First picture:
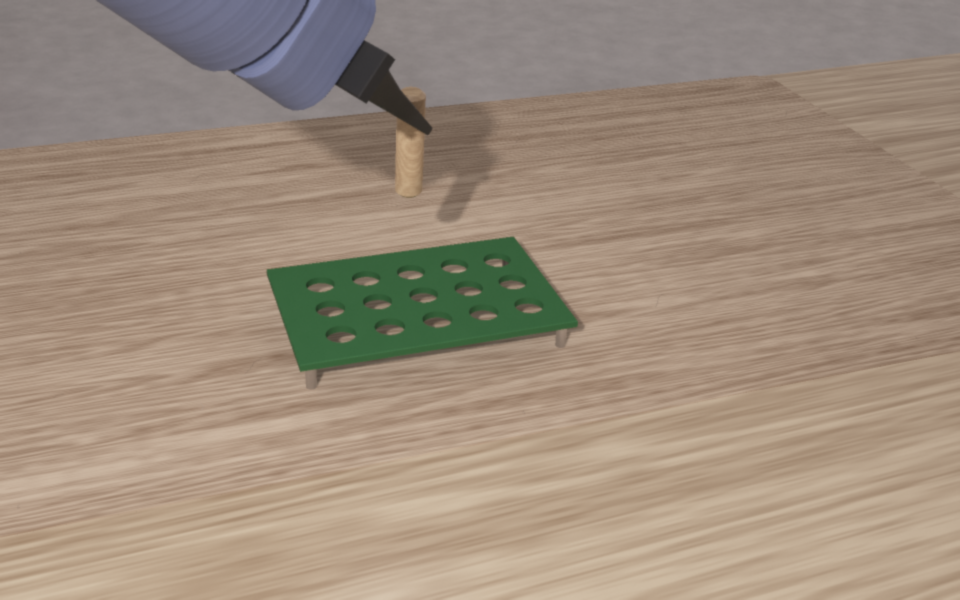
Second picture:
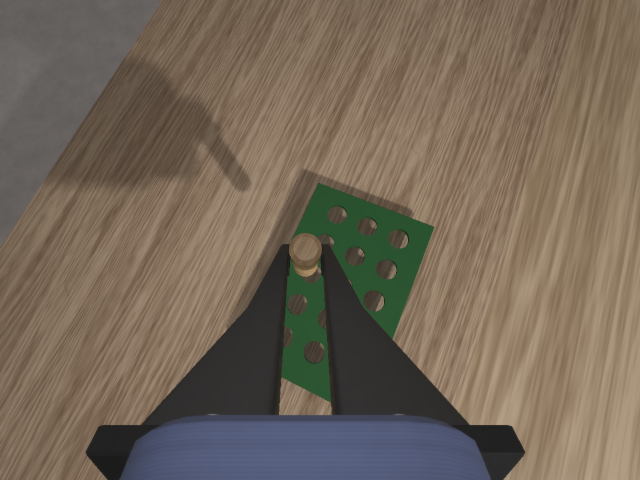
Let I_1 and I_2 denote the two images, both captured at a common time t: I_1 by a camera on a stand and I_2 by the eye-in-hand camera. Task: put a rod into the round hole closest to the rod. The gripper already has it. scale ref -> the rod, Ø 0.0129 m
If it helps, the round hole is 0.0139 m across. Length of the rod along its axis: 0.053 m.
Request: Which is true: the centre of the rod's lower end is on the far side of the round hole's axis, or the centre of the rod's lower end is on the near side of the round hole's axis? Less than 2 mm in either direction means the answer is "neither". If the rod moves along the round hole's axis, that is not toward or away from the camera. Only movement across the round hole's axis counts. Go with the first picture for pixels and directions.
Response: neither

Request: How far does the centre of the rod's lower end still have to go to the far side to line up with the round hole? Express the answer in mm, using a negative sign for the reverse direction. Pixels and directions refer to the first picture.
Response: 1

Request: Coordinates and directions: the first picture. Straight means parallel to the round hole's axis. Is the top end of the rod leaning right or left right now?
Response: Right

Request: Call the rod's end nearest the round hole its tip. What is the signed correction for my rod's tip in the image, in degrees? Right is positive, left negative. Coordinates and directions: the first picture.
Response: 2°

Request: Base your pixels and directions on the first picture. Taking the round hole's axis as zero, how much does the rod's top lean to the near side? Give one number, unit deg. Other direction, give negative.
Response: 5
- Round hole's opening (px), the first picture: [410, 271]
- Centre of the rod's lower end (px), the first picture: [408, 192]
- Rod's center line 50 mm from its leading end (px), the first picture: [411, 97]
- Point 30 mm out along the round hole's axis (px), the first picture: [410, 217]
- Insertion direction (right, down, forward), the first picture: [-0.03, 0.85, 0.52]
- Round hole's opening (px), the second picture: [310, 272]
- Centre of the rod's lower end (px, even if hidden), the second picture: [305, 264]
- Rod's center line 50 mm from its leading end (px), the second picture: [305, 249]
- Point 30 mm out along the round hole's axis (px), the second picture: [307, 266]
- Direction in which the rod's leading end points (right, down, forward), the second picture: [0.00, 0.21, 0.98]
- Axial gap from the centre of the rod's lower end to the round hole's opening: 44 mm
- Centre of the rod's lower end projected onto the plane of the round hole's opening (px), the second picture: [311, 275]
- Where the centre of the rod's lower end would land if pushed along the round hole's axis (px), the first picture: [408, 273]
